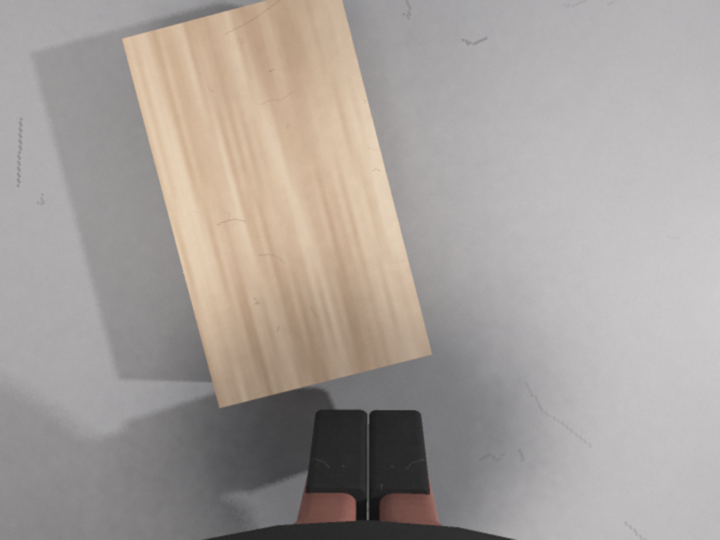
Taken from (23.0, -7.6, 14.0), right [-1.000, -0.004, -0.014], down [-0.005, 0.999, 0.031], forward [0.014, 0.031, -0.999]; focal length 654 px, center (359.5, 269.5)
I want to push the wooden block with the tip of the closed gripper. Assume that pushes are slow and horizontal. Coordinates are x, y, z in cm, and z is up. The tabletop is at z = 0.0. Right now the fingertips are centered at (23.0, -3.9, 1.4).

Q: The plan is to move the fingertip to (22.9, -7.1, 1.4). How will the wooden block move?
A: It slides, and turns counterclockwise by about 10° (seen from above).

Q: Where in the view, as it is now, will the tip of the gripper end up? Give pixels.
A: (372, 278)

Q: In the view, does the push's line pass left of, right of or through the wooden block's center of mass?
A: Right of it
